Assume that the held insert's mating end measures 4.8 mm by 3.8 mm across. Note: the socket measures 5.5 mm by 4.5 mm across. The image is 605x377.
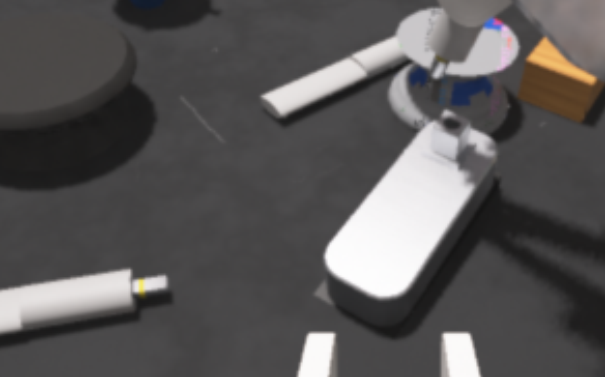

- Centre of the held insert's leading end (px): (435, 72)
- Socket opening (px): (451, 123)
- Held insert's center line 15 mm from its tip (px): (454, 33)
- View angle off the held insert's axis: 53 degrees
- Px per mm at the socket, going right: 3.3
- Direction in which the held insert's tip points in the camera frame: [-0.31, 0.67, 0.68]
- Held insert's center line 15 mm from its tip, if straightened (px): (439, 31)

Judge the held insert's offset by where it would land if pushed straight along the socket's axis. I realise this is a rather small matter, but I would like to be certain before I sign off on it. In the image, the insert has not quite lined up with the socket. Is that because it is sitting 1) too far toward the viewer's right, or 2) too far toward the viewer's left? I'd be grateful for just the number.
2

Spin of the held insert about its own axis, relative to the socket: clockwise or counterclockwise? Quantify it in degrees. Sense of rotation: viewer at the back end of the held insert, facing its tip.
Can't tell exactly from this view: somewhere between 16 degrees clockwise and 28 degrees counterclockwise. I'd look again from closer, or from another side.

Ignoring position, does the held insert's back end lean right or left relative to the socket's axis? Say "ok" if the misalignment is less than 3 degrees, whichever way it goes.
Right

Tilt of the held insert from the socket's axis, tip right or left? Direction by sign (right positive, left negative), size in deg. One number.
-17

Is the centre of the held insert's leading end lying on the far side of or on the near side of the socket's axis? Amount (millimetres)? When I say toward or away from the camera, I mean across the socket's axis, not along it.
Far side, 3 mm
